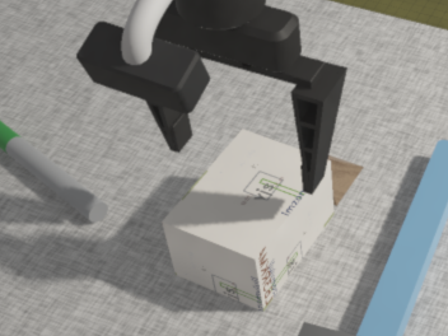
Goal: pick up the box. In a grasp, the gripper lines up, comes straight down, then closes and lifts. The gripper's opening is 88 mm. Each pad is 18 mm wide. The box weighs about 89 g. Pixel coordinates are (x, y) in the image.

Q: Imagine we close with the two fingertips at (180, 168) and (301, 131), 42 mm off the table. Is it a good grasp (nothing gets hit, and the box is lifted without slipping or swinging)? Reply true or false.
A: false
